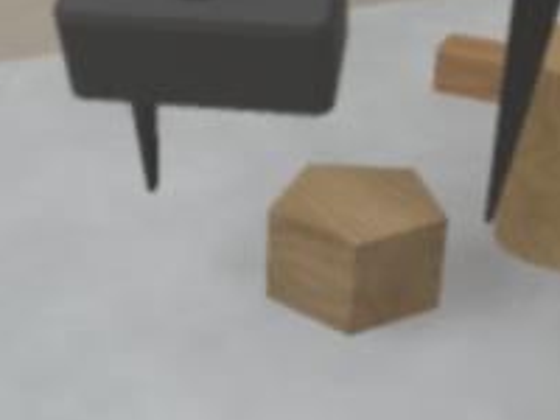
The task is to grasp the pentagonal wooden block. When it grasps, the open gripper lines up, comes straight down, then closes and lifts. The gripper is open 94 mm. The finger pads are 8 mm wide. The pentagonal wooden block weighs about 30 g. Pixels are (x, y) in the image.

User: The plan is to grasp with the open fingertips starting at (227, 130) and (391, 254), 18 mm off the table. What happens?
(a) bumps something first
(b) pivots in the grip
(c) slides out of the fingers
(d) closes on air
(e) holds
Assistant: a
